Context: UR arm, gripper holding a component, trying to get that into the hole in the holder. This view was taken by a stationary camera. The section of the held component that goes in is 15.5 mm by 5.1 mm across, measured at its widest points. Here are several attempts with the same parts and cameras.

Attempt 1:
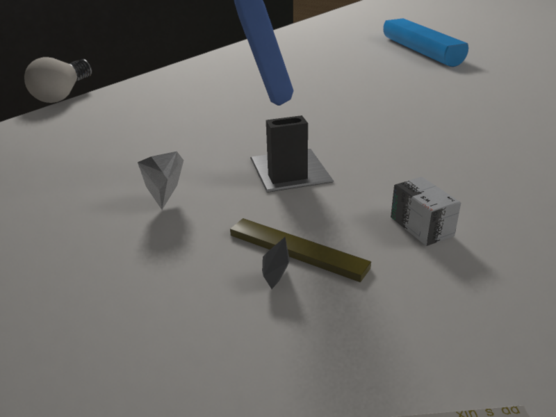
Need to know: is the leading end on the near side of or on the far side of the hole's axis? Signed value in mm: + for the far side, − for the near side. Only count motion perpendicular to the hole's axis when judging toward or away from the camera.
5.6
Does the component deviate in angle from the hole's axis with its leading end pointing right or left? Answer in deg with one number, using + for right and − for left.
17
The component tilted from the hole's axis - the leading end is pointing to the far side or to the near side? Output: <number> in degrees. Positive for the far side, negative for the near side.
5
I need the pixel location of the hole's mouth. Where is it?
[286, 121]
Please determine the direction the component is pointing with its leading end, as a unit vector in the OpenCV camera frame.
[0.32, 0.75, 0.58]

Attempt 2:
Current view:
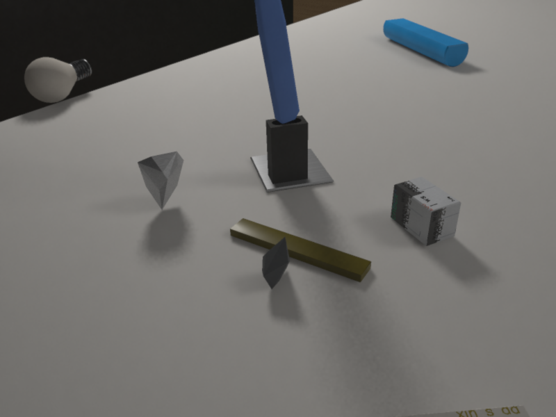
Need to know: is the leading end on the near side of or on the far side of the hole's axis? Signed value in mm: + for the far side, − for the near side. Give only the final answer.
-3.3
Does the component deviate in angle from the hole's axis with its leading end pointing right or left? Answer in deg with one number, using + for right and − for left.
8
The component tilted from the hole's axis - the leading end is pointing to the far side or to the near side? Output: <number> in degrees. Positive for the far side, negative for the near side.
5
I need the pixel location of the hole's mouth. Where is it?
[286, 121]
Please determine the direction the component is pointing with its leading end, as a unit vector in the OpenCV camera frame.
[0.17, 0.78, 0.60]

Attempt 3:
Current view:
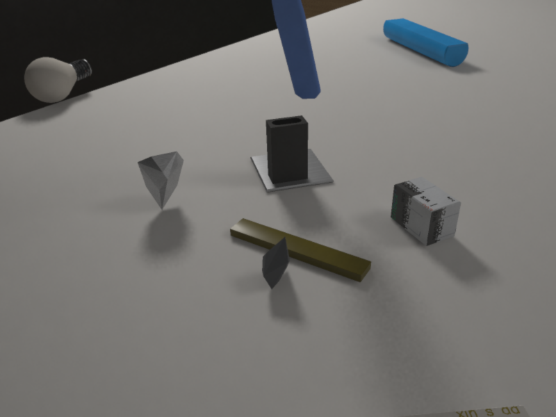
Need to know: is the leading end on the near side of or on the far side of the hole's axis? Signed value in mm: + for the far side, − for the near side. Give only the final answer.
5.7
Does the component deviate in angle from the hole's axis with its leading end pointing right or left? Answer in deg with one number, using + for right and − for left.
11
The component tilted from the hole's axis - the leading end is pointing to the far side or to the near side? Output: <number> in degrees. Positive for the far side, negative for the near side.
21
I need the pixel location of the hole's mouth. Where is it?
[286, 121]
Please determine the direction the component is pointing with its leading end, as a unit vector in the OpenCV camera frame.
[0.22, 0.58, 0.79]

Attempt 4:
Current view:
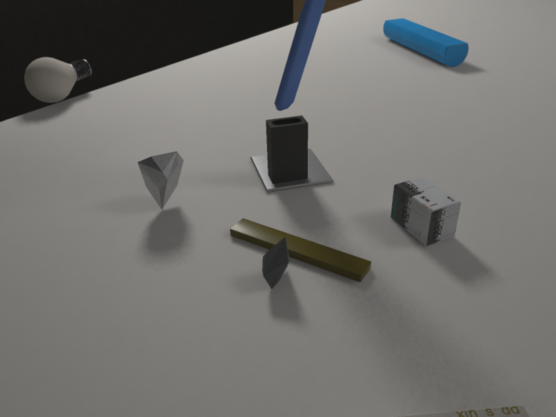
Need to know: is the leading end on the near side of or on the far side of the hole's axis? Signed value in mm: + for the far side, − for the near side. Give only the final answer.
-0.2
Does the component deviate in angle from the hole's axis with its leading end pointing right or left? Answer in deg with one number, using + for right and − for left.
-17
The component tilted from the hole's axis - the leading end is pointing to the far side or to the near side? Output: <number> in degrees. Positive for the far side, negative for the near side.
6
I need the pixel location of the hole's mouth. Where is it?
[286, 121]
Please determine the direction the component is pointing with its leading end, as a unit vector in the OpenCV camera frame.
[-0.26, 0.75, 0.60]

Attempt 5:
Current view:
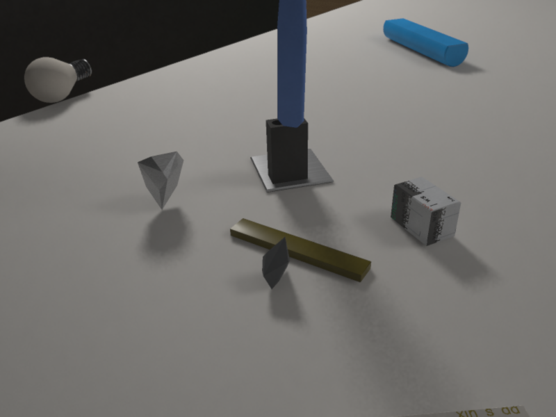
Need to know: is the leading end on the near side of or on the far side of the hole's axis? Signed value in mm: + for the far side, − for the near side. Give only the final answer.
-8.8
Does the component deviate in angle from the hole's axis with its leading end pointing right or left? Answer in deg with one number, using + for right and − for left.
-2
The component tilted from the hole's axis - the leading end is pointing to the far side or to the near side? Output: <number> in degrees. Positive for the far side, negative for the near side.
5
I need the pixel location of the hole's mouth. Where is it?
[286, 121]
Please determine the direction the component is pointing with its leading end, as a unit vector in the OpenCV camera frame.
[0.00, 0.79, 0.62]

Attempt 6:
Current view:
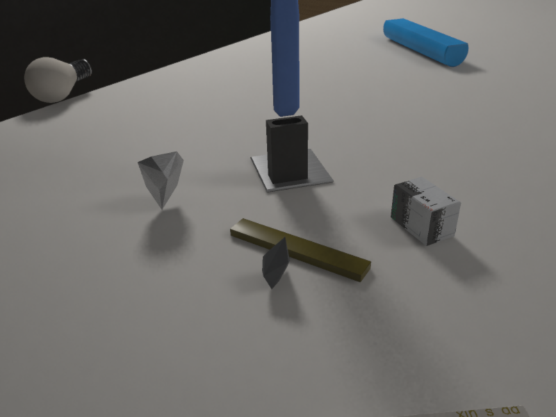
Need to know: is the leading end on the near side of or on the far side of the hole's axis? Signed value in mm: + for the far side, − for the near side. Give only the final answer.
0.0
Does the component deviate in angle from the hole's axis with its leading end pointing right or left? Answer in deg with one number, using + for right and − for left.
0
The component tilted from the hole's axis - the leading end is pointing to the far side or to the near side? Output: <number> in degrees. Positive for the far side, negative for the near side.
0
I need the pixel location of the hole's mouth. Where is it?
[286, 121]
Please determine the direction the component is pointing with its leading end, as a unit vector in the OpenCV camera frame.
[0.03, 0.84, 0.54]
